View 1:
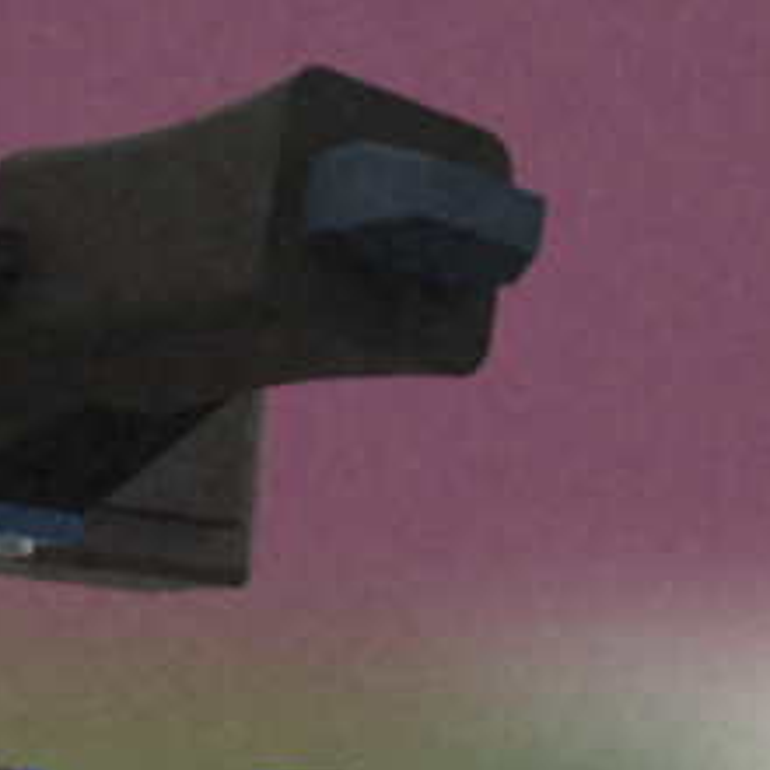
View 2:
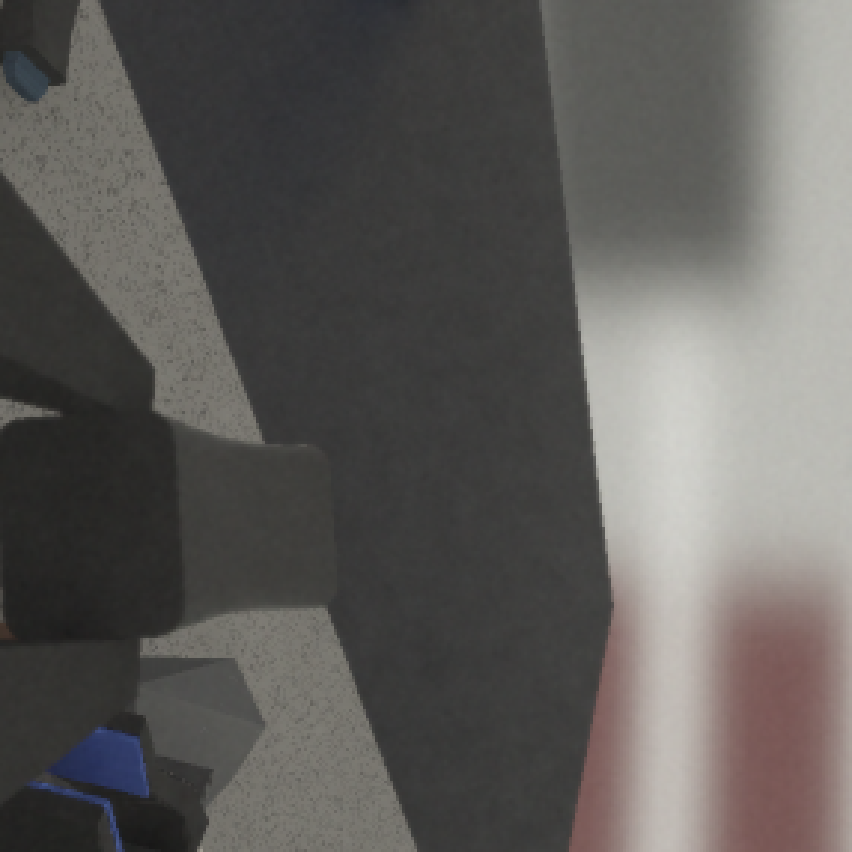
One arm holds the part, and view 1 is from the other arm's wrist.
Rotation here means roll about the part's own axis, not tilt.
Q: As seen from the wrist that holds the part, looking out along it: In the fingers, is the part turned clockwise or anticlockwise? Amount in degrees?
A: 4 degrees anticlockwise
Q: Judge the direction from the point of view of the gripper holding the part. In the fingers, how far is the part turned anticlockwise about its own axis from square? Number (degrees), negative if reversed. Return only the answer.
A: 4
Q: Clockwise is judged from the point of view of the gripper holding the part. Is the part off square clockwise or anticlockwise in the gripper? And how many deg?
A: 4 degrees anticlockwise
